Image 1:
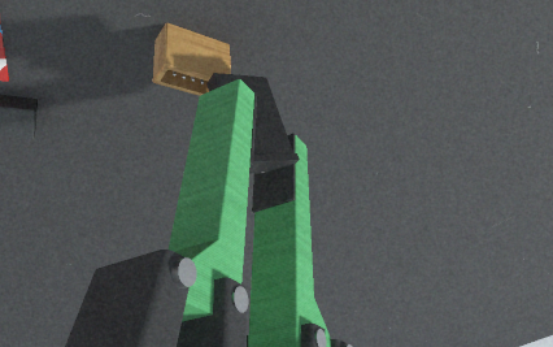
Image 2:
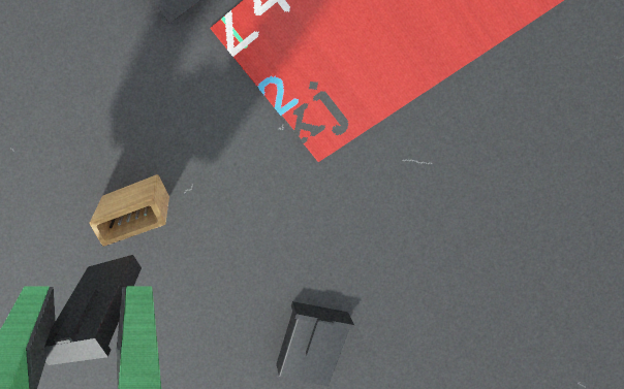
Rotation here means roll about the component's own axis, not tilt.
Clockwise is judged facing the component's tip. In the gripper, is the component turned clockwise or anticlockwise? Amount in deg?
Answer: 31 degrees clockwise
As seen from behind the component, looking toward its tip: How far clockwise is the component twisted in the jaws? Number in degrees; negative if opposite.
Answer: -31
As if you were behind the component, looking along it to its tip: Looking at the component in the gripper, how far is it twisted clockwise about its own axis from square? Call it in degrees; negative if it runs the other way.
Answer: -31
